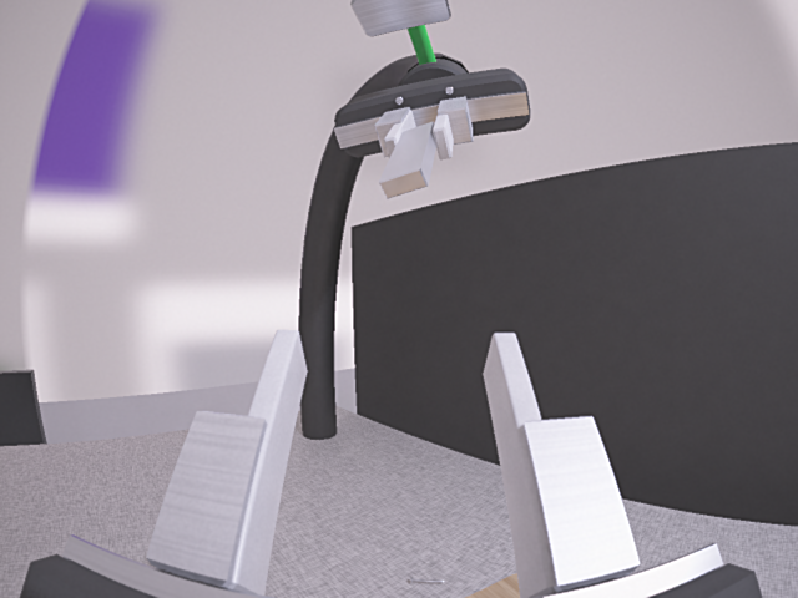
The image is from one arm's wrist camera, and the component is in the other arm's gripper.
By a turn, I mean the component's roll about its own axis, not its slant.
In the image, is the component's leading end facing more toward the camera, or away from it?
toward
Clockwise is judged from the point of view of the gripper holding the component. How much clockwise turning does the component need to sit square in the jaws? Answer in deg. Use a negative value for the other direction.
-8
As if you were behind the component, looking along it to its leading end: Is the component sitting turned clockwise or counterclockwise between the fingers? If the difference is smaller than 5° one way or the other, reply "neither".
clockwise
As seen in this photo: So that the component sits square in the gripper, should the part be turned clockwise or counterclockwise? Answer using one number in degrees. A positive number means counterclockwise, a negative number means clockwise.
-8
